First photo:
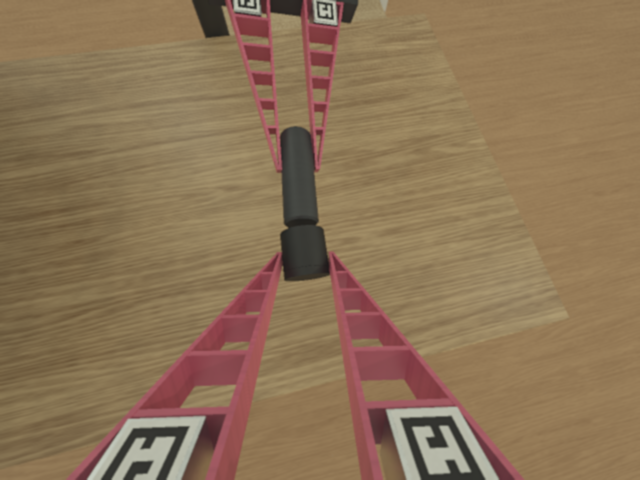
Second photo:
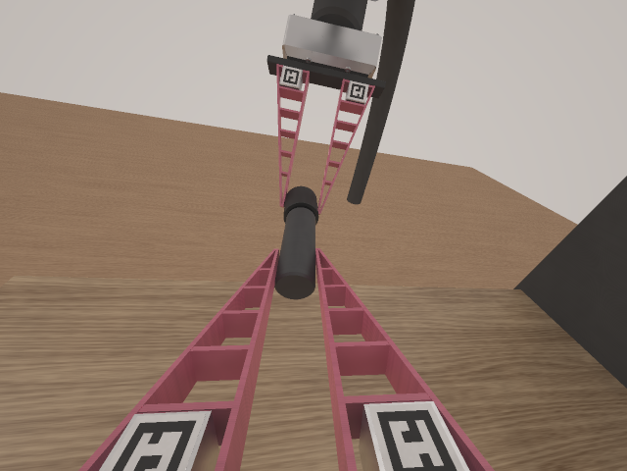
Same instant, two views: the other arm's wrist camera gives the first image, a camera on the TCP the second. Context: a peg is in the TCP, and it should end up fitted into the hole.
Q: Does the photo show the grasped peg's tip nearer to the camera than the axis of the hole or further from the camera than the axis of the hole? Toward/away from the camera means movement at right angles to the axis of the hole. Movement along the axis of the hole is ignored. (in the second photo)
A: nearer
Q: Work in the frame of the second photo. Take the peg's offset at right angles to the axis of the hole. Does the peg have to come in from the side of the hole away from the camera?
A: No
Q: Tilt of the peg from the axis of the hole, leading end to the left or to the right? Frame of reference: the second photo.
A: right
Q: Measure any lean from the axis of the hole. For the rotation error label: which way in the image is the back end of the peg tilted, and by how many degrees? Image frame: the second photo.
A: Left, 3°
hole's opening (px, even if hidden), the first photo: (302, 232)
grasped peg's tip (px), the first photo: (301, 224)
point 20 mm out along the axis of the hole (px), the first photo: (298, 204)
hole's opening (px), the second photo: (301, 217)
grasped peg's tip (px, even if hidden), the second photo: (301, 219)
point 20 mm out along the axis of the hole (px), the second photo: (301, 232)
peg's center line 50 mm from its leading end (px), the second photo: (296, 263)
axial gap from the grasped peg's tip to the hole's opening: 4.9 mm
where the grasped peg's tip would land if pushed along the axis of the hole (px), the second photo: (301, 215)
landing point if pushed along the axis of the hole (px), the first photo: (302, 231)
